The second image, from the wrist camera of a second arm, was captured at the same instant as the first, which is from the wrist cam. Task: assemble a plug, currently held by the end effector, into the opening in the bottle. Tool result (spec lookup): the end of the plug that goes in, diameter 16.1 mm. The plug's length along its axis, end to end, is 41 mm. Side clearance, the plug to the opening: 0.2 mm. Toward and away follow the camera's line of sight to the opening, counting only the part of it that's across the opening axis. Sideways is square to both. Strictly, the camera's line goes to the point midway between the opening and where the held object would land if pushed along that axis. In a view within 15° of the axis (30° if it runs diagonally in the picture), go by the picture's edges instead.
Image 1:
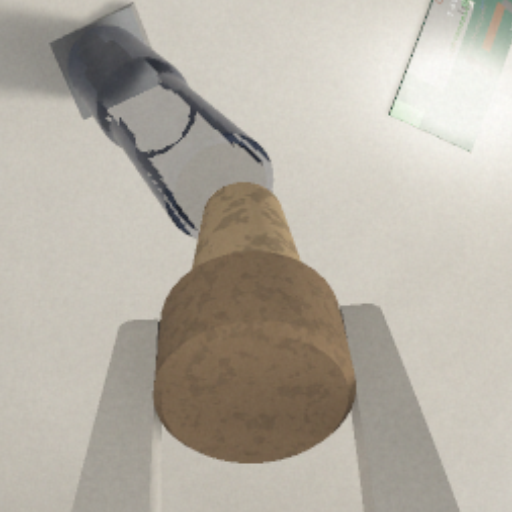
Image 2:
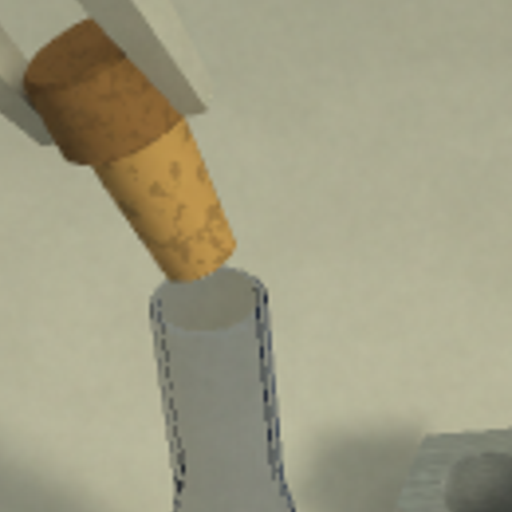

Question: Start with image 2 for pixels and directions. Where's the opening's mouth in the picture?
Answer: [207, 300]
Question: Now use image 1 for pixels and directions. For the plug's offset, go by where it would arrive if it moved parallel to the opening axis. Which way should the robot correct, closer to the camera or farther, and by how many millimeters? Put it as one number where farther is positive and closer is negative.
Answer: -0.8 mm
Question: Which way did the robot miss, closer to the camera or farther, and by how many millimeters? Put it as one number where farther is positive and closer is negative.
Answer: +0.8 mm
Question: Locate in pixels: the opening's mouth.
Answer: [221, 189]
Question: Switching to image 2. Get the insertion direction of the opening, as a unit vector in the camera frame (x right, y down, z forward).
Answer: [0.11, 0.75, 0.66]
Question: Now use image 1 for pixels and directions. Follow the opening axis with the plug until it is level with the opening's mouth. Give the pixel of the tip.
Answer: [222, 194]
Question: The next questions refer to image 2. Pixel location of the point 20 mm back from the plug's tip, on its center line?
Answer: [145, 156]
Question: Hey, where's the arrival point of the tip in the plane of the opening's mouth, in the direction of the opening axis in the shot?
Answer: [205, 303]
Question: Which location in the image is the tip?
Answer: [200, 258]
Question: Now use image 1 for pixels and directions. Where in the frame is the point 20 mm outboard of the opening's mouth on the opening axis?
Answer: [270, 242]
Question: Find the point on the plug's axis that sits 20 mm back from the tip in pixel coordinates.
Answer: [248, 294]
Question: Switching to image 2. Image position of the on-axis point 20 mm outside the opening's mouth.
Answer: [196, 199]
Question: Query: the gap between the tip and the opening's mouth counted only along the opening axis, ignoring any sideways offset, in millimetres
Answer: 9.3
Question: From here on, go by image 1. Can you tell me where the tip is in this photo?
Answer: [243, 217]
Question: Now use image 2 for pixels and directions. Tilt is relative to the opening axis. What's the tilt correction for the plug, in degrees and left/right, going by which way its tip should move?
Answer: 19.2° left
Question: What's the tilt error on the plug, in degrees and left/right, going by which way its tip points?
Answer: 19.2° right
